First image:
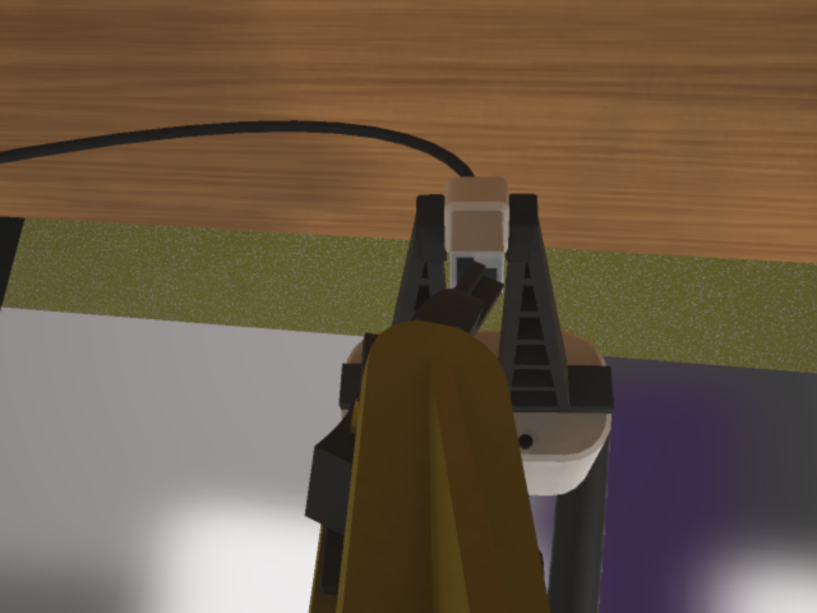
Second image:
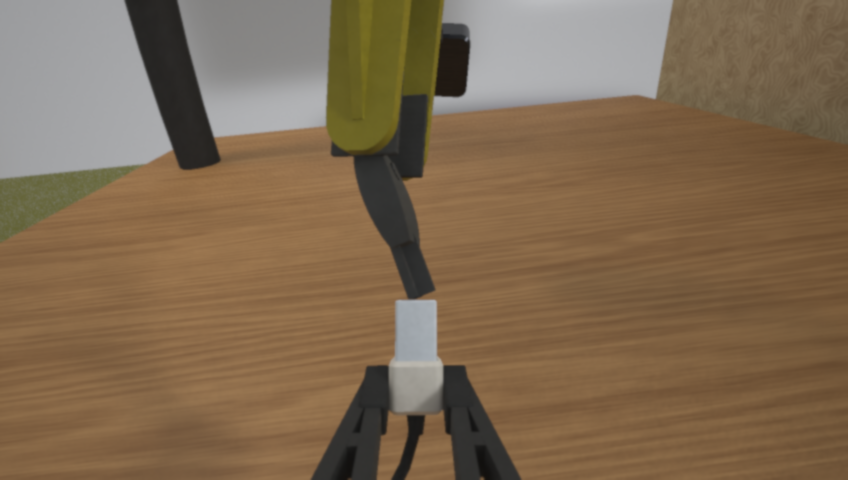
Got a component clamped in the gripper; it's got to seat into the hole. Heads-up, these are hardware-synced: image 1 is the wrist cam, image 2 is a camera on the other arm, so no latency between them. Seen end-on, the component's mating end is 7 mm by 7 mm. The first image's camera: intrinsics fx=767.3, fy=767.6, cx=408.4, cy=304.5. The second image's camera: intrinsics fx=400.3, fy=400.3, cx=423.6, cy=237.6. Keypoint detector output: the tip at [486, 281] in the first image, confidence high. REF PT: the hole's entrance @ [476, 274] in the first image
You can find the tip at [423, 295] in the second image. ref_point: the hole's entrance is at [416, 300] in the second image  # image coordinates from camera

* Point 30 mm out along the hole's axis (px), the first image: [477, 381]
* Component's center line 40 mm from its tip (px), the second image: [375, 163]
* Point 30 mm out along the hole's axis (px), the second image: [416, 191]
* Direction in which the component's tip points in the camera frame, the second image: [0.34, 0.92, -0.21]
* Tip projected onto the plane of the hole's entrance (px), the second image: [423, 300]
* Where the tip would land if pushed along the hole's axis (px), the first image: [486, 276]
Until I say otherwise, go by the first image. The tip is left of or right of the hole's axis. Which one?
Right
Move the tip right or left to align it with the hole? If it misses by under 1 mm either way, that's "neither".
Left
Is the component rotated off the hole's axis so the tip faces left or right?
Right
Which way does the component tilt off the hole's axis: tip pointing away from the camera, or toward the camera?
Away
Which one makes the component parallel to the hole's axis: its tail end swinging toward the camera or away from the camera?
Away
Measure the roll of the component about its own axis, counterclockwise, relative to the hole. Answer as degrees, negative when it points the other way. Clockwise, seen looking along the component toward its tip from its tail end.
-12.6
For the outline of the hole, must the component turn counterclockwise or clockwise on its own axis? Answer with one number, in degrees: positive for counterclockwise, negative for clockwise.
12.6
